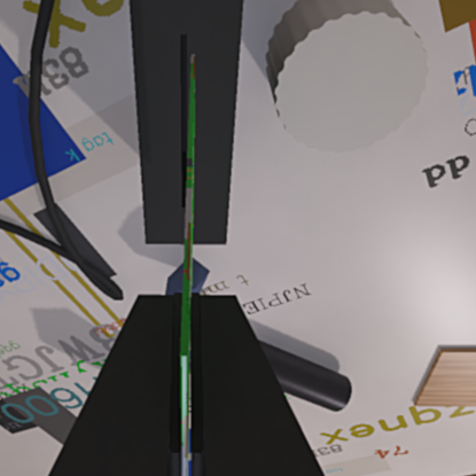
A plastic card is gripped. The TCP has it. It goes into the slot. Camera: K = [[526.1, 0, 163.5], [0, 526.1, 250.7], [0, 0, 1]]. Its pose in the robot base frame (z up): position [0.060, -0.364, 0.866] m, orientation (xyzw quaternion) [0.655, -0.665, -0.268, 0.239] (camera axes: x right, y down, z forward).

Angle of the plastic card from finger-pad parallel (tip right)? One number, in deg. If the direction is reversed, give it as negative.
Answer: 1

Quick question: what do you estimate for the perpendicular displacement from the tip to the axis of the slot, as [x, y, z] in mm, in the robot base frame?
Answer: [-0.1, 2.3, 0.0]

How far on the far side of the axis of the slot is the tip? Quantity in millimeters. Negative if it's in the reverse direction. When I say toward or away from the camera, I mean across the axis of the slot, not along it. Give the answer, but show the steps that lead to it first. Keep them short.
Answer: Tip at [192, 152], slot at [184, 131]
Gap along the axis ≈ 11.4 mm
Pushed straight in, it lands at [192, 131]
Its miss has a component of 0.2 px to the near side
Scale that way ≈ 3.12 px/mm
Offset = 0.2 / 3.12 = 0.1 mm
Answer: -0.1

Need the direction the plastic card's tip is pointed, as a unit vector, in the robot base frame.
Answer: [0.02, -0.02, -1.00]

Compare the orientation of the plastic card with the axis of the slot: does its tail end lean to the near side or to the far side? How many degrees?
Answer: Far side, 1 degree

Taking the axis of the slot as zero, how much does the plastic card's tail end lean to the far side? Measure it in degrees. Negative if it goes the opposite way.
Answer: 1

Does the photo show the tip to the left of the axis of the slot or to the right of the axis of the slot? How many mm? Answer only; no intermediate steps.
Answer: Right, 2.3 mm

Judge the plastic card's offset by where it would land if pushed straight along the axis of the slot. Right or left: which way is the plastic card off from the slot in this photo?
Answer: It's off to the right.

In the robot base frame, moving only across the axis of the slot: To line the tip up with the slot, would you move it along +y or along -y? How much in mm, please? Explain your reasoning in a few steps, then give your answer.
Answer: Move right ≈ -2.3 mm, along [0.00, -1.00, 0.00]
Move to the far side ≈ 0.1 mm, along [-1.00, 0.00, 0.00]
y: -2.3 × -1.0 + 0.1 × 0.0 = 2.3 mm
Answer: +y, 2.3 mm

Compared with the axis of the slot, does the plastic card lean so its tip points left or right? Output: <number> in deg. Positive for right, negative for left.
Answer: 1

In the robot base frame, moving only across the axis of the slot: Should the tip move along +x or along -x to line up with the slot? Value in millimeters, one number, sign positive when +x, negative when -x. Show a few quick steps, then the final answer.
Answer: Move right ≈ -2.3 mm, along [0.00, -1.00, 0.00]
Move to the far side ≈ 0.1 mm, along [-1.00, 0.00, 0.00]
x: -2.3 × 0.0 + 0.1 × -1.0 = -0.1 mm
Answer: -0.1
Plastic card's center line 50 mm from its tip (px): [188, 287]
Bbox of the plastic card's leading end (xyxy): [190, 59, 195, 225]
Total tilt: 1 degree
